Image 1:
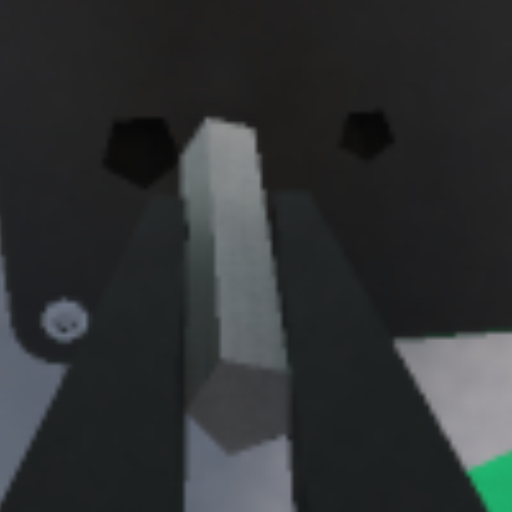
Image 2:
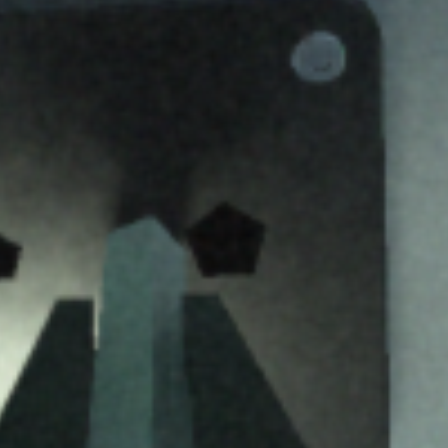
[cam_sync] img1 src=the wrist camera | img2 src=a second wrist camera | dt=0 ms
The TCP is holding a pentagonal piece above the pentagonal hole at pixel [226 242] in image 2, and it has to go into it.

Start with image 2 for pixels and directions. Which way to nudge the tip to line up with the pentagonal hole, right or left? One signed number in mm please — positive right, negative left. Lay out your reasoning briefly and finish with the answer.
Tip at (142, 254), pentagonal hole at (226, 242)
Gap along the axis ≈ 2.0 mm
Pushed straight in, it lands at (142, 247)
Its miss has a component of 83.4 px left
Scale that way ≈ 11.4 px/mm
Offset = 83.4 / 11.4 = 7.3 mm
So: 7.3

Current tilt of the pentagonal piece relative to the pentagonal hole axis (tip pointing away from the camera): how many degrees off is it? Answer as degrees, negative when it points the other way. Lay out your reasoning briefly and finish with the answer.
If it were straight, the pentagonal piece would be seen about 19° from end-on
It's seen about 19° from end-on
Its tail end leans 19 - 19 = 0°
So: 0

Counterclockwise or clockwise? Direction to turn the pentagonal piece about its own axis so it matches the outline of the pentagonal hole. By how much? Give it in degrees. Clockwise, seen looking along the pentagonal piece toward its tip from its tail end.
18 degrees counterclockwise

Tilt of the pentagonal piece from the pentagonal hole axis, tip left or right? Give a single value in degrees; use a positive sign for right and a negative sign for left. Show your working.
Tip at (142, 254)
30 mm back along its center line: (139, 396)
If it were straight, that would be at (144, 396)
The difference has a component of 5.5 px left
At about 14.46 px/mm, that's 5.5 / 14.46 = 0.4 mm
Its tail end leans asin(0.4 / 30) = 1° that way, so its tip points right
So: 1

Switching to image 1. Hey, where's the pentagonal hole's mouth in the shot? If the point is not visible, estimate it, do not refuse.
(141, 151)

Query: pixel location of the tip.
(222, 153)

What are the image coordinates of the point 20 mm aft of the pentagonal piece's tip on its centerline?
(229, 242)

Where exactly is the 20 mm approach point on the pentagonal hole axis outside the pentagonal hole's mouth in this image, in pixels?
(133, 237)

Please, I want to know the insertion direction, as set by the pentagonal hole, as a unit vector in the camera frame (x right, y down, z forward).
[-0.01, -0.34, 0.94]

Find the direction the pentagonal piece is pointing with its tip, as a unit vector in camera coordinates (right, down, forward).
[-0.02, -0.34, 0.94]

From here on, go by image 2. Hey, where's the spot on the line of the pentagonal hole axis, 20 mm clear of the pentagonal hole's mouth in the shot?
(239, 326)

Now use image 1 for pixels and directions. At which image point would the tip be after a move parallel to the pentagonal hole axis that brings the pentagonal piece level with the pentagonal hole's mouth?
(221, 146)

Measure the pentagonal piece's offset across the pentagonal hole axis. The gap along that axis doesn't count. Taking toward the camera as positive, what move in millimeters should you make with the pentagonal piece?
-0.7 mm

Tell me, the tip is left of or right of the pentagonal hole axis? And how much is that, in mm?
7.3 mm right
